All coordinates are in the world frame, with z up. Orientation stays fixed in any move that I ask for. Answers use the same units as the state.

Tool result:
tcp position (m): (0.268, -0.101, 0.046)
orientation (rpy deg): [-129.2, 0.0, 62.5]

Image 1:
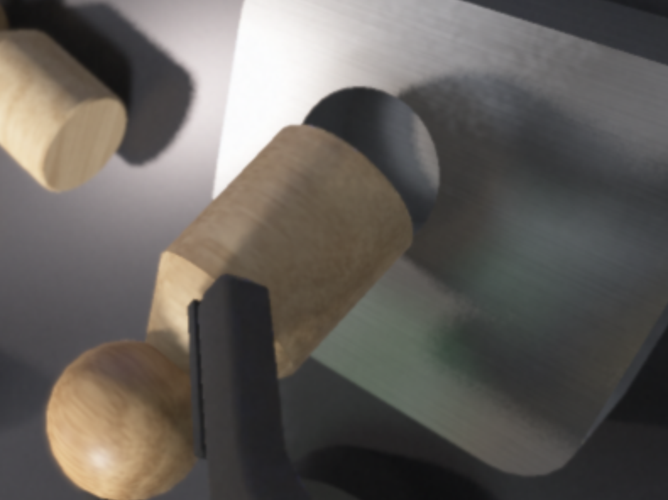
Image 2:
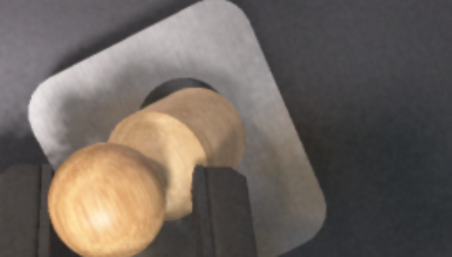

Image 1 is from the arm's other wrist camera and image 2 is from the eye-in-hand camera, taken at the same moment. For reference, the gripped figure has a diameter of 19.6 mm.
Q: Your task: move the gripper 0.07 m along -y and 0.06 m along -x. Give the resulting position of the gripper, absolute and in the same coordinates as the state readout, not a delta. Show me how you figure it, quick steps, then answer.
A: Now at (0.268, -0.101, 0.046)
Move by (-0.060, -0.070, 0.000)
x: 0.268 - 0.060 = 0.208
y: -0.101 - 0.070 = -0.171
z: 0.046 + 0.000 = 0.046
So: (0.208, -0.171, 0.046)
